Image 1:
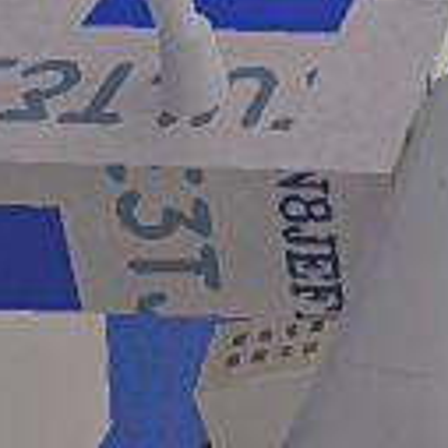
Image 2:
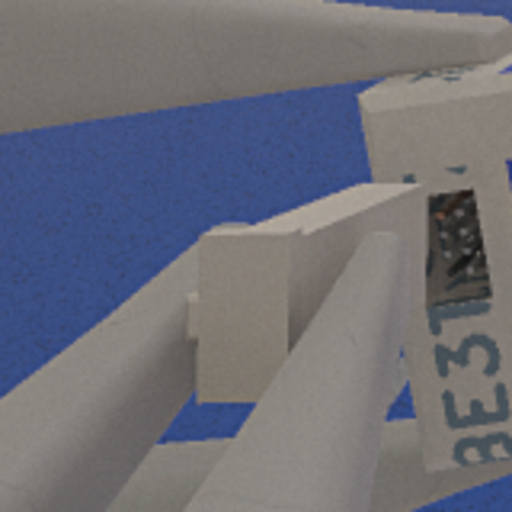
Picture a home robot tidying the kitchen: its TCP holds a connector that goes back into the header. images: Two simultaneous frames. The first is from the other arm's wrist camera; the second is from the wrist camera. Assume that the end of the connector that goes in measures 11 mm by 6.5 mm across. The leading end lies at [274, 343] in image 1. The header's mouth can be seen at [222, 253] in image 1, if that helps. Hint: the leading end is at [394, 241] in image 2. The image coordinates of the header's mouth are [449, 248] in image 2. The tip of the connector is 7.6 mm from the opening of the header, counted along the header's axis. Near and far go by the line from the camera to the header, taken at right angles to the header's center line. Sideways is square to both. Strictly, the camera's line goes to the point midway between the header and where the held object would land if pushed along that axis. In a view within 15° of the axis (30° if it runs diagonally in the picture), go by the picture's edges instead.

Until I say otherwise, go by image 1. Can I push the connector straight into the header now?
No. Swing the connector's back end 7 degrees left and 5 degrees farther from the camera, pivoting on its leading end. Roll it 7 degrees counterclockwise, as seen from its back end. Move the connector 2.6 mm left and 3.4 mm farther from the camera. Then guide it straight in.

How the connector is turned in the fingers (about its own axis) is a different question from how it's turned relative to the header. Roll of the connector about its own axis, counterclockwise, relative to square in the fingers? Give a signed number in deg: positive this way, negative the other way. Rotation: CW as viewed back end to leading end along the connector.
+5

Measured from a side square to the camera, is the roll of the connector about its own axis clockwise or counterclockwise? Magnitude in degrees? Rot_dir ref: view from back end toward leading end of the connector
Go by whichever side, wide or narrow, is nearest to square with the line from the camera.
26 degrees counterclockwise
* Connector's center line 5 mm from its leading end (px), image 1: [290, 388]
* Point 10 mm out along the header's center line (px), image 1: [238, 345]
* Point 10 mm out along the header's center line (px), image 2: [409, 289]
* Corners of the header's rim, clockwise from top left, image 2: [405, 199], [473, 188], [493, 298], [425, 308]
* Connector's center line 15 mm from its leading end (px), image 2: [312, 282]
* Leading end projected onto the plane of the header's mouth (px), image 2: [425, 214]
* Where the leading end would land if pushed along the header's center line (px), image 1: [263, 273]

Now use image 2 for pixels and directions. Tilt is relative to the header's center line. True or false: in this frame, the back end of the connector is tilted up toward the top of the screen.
True

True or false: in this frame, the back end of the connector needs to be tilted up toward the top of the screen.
False

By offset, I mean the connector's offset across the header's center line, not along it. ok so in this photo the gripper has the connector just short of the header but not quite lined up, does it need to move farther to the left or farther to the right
farther to the right
